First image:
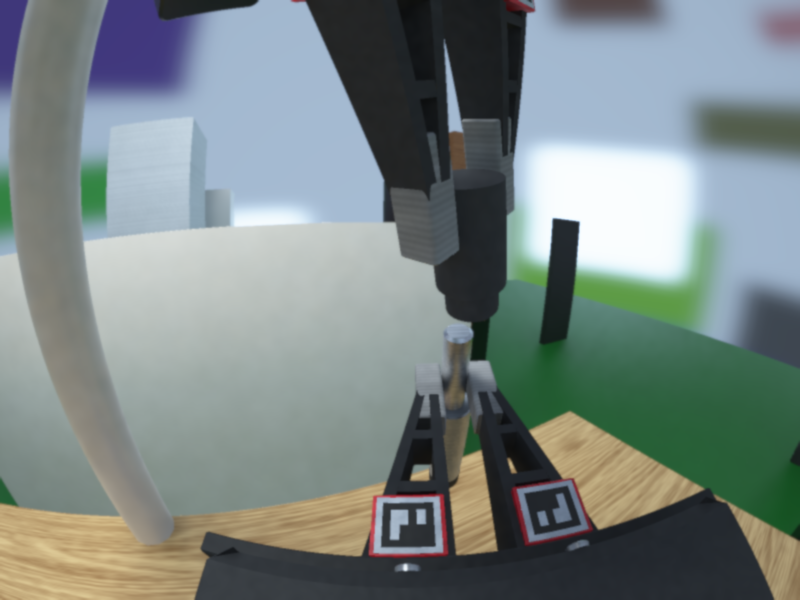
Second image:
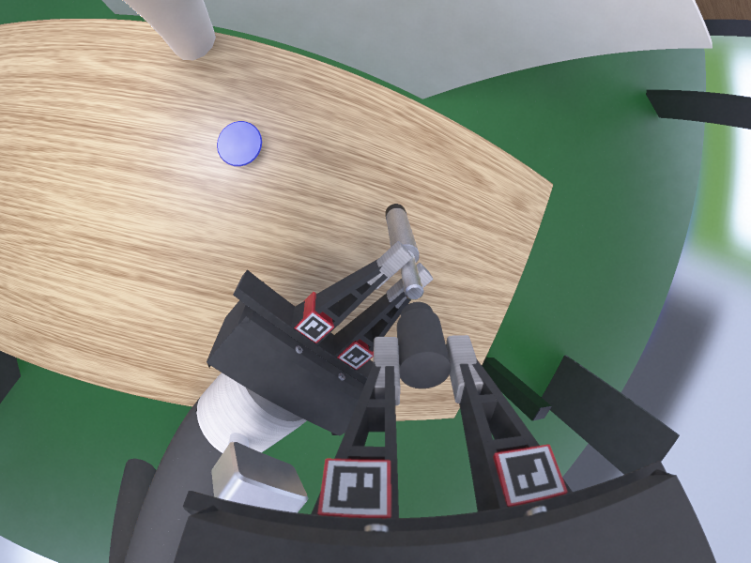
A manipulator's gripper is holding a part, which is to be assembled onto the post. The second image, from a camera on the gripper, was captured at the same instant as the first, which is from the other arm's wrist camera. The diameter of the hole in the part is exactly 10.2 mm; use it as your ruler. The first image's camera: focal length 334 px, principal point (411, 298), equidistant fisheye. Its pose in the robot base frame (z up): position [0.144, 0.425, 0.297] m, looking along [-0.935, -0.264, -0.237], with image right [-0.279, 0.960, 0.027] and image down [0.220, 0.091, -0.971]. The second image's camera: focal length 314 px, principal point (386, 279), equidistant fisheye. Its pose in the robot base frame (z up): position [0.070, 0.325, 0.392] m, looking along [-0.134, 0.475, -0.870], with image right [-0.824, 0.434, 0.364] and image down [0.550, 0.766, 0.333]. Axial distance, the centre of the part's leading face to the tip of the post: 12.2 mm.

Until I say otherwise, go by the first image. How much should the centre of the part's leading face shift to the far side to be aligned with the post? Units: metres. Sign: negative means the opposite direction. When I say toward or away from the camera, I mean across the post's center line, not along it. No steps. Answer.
0.0024
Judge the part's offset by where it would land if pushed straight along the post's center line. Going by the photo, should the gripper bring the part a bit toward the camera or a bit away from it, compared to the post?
A bit away from the camera, 2.4 mm.
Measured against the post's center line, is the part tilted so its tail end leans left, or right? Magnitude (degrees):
Left, 6 degrees
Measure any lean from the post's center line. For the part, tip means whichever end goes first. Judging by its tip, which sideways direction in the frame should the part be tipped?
Left
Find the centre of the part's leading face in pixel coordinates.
(472, 306)
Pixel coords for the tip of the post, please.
(458, 330)
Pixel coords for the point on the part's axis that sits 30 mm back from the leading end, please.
(466, 211)
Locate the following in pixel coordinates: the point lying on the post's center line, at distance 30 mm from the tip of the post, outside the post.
(463, 248)
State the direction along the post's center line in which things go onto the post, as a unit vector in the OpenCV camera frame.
[0.03, 0.82, 0.57]
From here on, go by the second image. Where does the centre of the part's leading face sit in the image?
(417, 315)
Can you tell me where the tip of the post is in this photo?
(414, 293)
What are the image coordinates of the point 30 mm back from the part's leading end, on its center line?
(422, 356)
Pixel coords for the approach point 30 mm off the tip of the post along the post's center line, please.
(423, 333)
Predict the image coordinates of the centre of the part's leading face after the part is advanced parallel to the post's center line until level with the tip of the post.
(413, 300)
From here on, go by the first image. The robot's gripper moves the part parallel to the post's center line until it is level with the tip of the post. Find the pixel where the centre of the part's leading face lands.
(469, 336)
